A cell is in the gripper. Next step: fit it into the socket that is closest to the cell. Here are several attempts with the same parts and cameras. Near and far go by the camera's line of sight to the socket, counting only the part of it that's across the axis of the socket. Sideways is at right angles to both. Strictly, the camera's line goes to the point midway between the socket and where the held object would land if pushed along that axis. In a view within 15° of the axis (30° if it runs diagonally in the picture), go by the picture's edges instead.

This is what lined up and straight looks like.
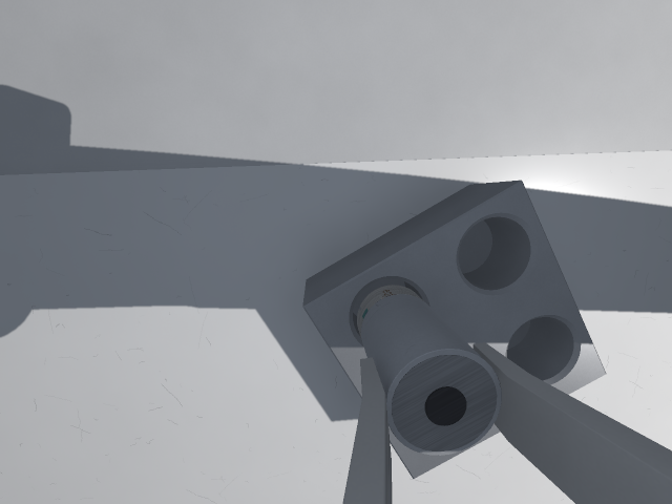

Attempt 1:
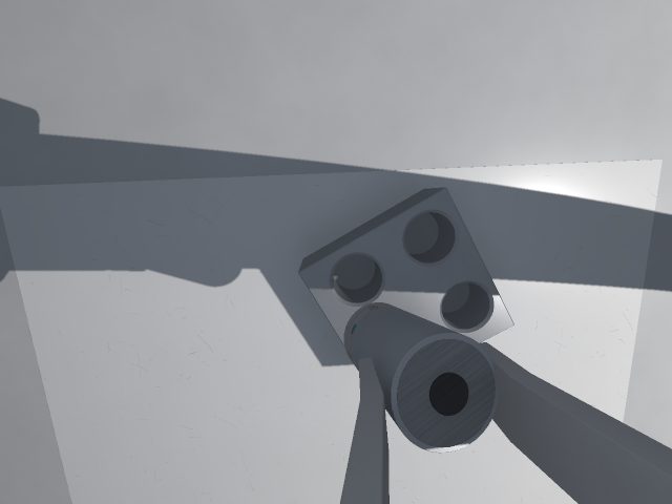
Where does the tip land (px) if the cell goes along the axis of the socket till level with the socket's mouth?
(360, 290)
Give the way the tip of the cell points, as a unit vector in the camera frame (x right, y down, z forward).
[-0.18, 0.02, 0.98]
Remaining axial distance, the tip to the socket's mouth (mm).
Hard to tell at this size: probably 68 to 90 mm. A closer look would settle it.

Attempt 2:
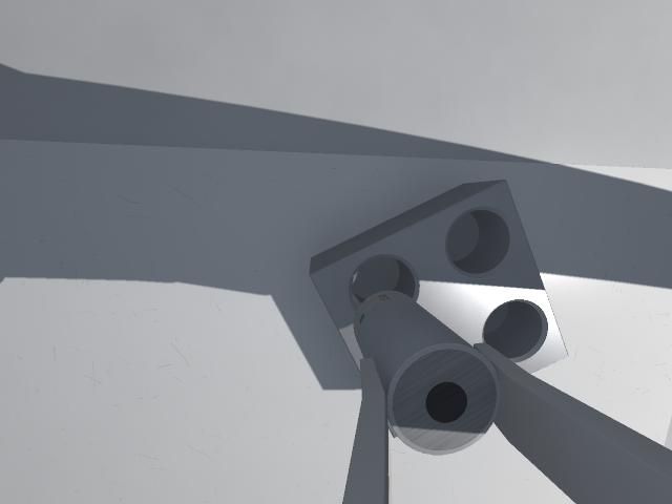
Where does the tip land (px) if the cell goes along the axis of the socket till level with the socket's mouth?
(377, 305)
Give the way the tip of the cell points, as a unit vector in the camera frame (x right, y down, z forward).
[-0.09, -0.11, 0.99]
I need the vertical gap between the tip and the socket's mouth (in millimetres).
25.4

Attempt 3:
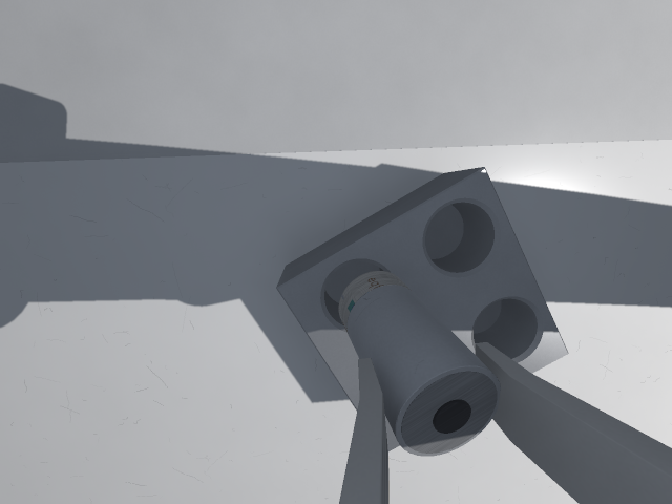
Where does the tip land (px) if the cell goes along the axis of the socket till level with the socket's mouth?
(368, 293)
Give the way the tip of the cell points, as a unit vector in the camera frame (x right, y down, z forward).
[-0.24, -0.36, 0.90]
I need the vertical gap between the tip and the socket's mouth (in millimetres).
14.0

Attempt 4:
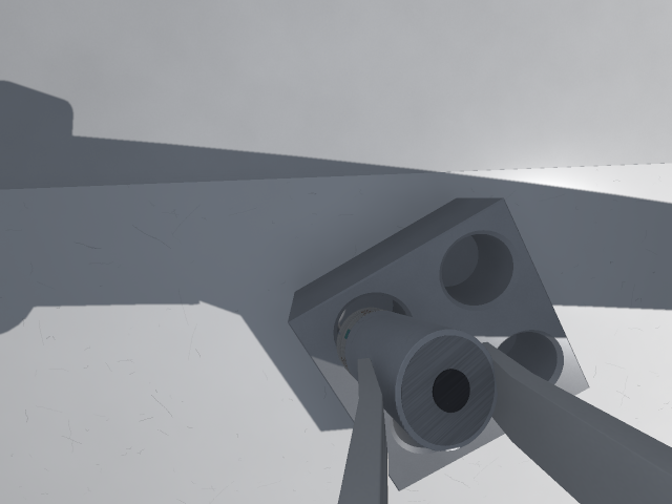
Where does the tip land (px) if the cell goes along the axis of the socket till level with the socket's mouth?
(368, 337)
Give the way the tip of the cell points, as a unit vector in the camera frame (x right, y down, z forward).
[-0.26, 0.07, 0.96]
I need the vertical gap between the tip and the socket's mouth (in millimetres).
5.1

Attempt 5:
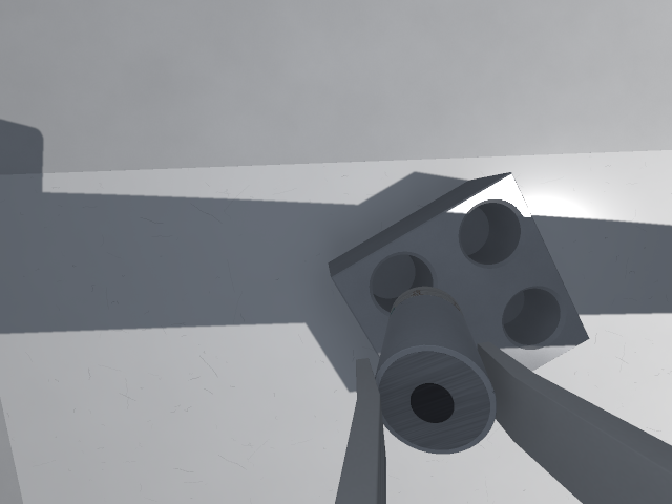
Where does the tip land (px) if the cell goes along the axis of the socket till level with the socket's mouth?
(405, 299)
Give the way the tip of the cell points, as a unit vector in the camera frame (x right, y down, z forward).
[0.25, -0.16, 0.95]
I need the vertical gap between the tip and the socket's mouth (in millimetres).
33.3

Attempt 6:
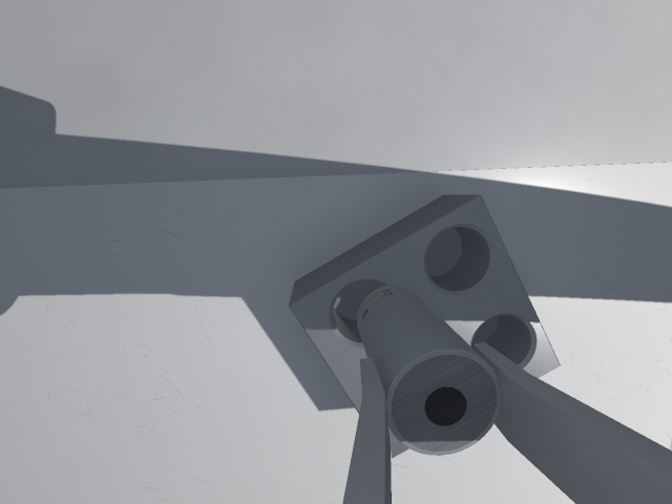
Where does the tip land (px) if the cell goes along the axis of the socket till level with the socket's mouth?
(381, 302)
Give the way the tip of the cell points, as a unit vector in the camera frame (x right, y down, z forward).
[-0.06, -0.18, 0.98]
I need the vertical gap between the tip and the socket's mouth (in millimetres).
21.7

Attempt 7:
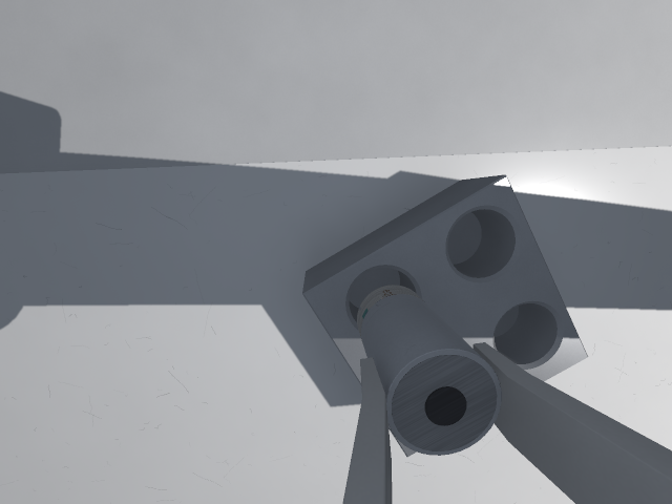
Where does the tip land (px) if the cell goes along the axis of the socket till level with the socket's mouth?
(385, 307)
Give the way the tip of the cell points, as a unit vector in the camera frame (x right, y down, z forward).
[-0.06, -0.18, 0.98]
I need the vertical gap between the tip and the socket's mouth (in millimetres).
13.6
